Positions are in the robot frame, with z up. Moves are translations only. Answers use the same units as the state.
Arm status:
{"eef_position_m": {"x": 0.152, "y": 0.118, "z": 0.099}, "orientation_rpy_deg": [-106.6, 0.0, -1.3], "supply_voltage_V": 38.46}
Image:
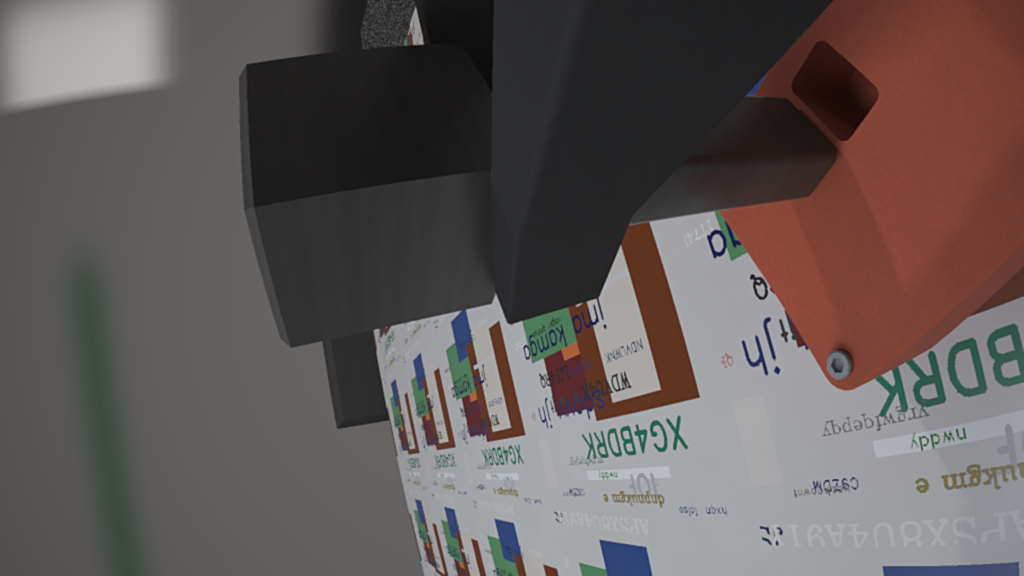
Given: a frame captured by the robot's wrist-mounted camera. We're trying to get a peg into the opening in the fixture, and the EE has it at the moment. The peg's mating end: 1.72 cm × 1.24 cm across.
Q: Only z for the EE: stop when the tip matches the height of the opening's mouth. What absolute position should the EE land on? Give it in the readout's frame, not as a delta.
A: {"x": 0.152, "y": 0.118, "z": 0.097}
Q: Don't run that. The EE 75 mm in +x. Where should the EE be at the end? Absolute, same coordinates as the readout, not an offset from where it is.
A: {"x": 0.227, "y": 0.118, "z": 0.099}
